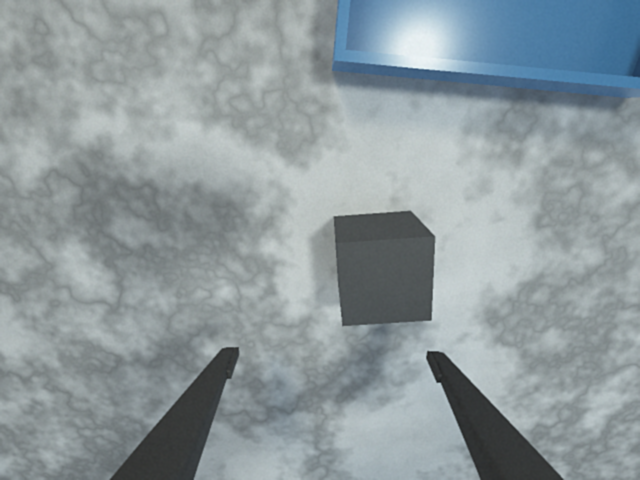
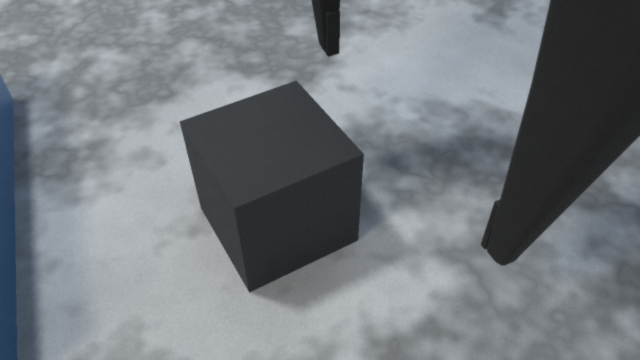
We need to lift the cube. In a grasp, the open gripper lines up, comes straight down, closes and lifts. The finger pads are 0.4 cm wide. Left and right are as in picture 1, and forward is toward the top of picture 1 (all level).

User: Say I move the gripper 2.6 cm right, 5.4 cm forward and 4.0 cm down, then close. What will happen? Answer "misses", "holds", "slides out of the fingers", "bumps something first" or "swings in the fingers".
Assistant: slides out of the fingers

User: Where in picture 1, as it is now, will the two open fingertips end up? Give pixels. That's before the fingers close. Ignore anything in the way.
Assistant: [297, 213] and [464, 217]
